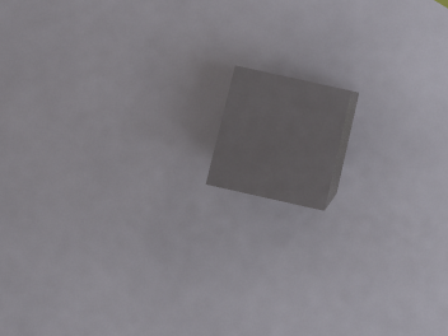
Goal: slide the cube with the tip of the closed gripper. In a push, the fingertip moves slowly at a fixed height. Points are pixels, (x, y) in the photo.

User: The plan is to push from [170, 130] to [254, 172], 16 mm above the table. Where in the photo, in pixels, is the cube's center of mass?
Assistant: [289, 134]

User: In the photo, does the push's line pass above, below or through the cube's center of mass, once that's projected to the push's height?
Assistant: Below it

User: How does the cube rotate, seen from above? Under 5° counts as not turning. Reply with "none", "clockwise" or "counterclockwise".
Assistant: counterclockwise
